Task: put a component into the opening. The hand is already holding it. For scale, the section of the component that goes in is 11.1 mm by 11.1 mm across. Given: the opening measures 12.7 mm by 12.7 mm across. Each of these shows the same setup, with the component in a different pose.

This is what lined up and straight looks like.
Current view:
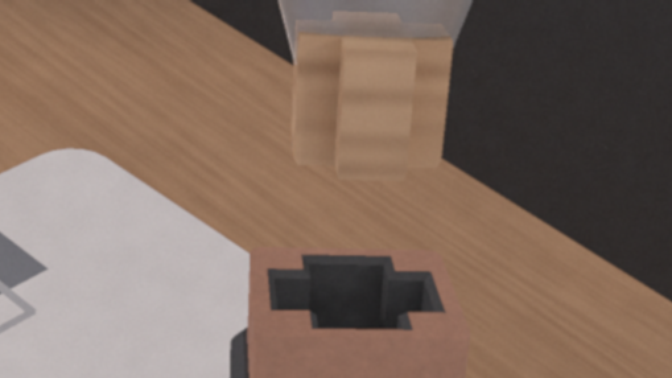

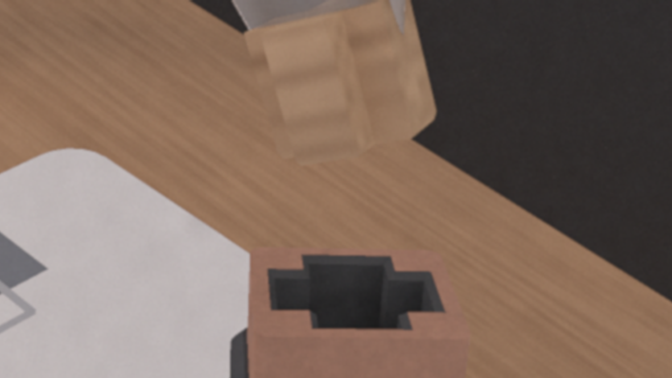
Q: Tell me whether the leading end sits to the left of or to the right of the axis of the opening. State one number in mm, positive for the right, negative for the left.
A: -0.5
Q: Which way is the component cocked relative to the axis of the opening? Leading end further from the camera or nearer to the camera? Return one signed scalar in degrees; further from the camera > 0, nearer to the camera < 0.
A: -6
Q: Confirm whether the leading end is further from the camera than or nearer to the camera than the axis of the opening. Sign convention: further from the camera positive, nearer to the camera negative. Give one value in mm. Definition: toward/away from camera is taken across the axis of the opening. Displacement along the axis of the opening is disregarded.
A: -2.3
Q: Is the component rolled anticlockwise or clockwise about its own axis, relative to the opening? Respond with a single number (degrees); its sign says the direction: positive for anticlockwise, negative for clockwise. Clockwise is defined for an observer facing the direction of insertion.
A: -29
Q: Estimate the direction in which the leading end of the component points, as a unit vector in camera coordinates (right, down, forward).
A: [0.27, 0.90, 0.33]
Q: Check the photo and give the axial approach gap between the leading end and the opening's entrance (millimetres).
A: 13.5 mm

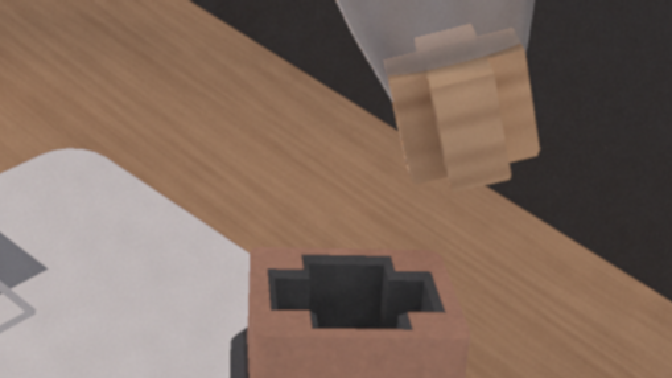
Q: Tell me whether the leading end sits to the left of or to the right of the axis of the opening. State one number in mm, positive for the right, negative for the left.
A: 8.7
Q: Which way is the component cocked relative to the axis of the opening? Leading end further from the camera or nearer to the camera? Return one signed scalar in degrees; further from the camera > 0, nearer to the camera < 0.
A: 9
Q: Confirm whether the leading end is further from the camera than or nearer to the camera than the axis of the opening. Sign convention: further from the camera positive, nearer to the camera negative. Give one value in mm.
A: 12.7
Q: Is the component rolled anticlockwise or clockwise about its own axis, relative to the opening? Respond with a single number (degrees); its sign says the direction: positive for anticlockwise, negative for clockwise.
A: -1
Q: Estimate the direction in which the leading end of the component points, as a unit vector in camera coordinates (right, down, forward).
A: [0.24, 0.80, 0.55]
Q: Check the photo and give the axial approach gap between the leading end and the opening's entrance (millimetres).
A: 7.6 mm

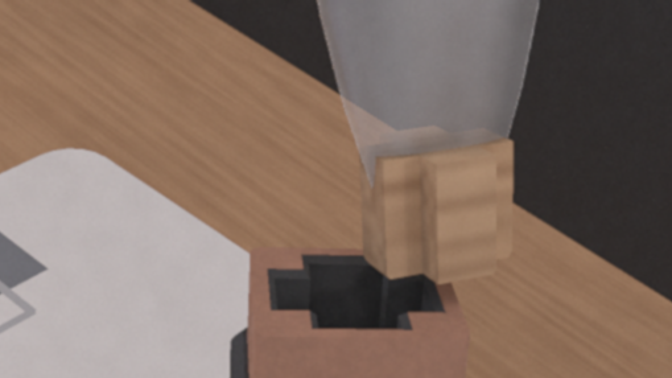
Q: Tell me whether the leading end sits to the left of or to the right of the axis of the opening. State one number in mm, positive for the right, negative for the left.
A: 6.6
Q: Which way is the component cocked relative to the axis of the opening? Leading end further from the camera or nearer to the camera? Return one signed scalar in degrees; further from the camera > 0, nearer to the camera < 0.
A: -4
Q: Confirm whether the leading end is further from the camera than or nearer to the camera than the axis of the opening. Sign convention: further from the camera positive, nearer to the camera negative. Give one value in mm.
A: 3.2
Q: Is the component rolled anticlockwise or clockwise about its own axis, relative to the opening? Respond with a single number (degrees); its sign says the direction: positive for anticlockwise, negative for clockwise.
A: 16
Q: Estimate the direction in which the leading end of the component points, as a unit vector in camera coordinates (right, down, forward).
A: [0.06, 0.92, 0.39]
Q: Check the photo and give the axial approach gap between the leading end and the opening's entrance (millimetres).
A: 1.9 mm

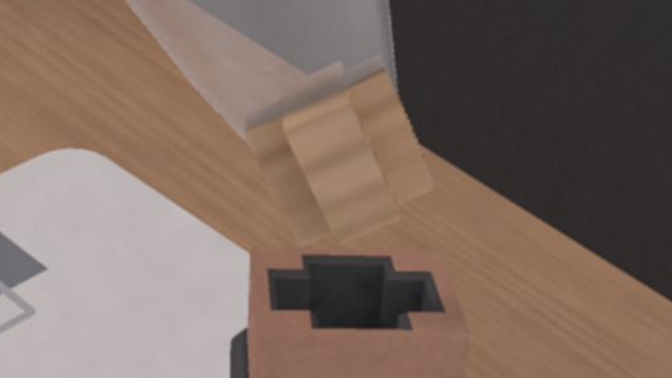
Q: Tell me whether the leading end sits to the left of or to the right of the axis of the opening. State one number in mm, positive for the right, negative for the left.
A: 0.4
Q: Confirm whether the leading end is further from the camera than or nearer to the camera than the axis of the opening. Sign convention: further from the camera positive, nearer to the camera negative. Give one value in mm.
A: -2.2
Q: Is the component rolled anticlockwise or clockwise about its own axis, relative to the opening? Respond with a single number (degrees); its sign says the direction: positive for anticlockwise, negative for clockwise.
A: -2
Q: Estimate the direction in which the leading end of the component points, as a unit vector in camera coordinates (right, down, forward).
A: [0.42, 0.81, 0.42]
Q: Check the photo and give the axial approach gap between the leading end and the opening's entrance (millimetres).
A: 8.2 mm

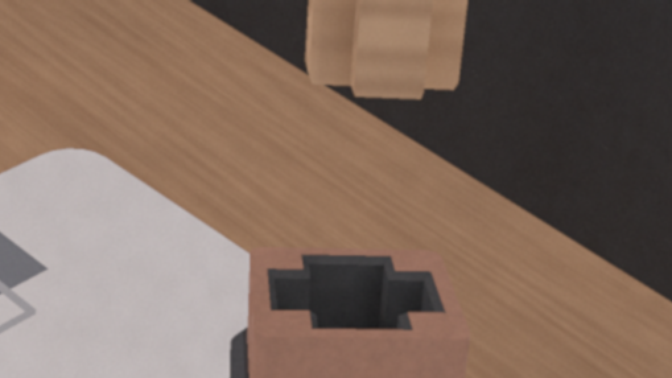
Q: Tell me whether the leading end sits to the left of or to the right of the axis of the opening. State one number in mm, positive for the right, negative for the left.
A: 0.8
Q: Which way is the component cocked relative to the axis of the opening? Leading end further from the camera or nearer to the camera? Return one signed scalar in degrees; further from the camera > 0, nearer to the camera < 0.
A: -1
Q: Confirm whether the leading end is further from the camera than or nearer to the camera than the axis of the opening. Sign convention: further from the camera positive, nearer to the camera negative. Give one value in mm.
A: 1.5
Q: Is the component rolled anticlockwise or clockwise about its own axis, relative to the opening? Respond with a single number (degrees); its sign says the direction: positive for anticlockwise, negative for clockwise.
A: 0
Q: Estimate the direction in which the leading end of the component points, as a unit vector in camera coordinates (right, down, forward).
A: [-0.05, 0.90, 0.44]
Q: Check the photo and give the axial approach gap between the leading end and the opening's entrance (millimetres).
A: 17.2 mm

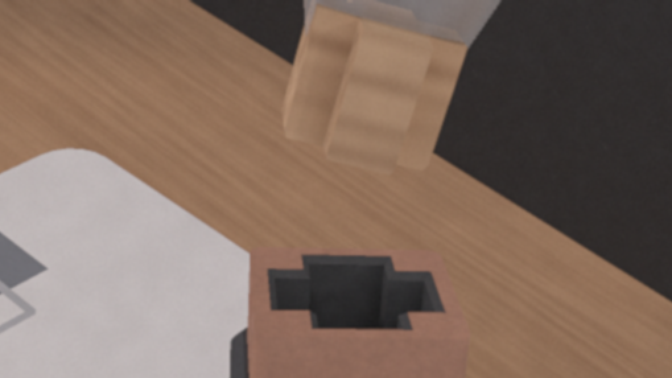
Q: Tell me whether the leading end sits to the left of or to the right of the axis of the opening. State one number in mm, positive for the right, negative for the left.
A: -1.0
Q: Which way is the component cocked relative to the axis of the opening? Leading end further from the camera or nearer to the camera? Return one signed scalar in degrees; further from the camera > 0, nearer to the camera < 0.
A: -2
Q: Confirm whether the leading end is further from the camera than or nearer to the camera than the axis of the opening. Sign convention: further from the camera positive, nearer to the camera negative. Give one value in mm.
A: -1.1
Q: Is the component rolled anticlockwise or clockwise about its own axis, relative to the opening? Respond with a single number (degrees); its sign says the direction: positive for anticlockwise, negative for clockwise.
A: 0
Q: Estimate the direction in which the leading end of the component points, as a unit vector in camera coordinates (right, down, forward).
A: [-0.26, 0.86, 0.43]
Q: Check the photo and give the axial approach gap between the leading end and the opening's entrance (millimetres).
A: 12.8 mm

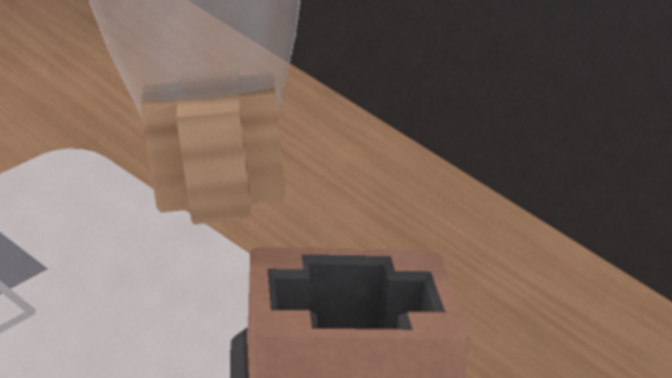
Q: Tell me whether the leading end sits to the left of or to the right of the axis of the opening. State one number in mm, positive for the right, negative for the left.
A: -11.5
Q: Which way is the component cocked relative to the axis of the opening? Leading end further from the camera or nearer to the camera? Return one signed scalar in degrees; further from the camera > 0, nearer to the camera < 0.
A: 4
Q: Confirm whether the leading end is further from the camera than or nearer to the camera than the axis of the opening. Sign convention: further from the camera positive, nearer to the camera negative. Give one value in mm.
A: 10.3
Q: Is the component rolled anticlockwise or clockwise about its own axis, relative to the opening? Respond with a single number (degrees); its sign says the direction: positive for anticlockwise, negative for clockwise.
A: 0
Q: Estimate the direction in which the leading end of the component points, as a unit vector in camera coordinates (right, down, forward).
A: [0.08, 0.85, 0.53]
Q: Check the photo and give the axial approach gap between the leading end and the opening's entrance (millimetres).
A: 3.7 mm
